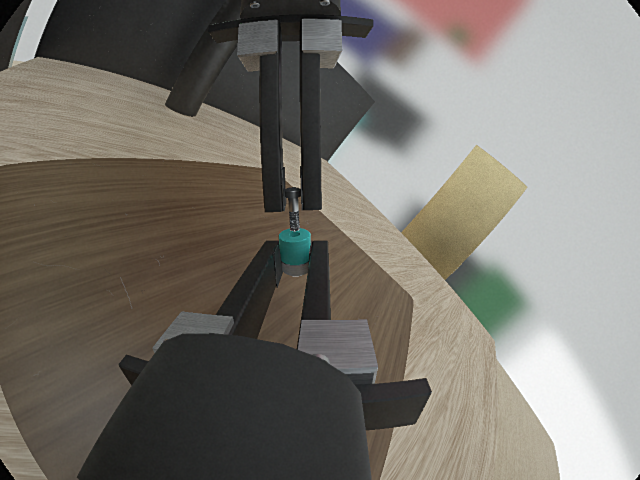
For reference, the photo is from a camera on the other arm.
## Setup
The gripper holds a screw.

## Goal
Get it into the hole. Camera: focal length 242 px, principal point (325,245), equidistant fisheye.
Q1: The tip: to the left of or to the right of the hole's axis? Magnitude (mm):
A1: 0 mm

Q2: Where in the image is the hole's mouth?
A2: (294,234)

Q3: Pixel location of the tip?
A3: (294,229)

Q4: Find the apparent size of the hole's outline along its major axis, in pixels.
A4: 12

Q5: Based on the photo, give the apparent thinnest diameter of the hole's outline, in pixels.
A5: 5

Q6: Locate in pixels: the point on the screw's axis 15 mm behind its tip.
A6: (293,206)

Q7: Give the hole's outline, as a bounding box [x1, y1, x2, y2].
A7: [288, 231, 300, 236]

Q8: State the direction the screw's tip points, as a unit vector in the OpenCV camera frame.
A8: [0.00, 0.88, 0.48]

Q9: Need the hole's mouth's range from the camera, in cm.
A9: 14.7 cm

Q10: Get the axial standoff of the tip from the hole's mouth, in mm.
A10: 2

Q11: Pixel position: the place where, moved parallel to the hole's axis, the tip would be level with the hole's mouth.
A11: (295,233)

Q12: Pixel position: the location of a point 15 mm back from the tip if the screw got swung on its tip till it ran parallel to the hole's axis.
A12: (293,206)
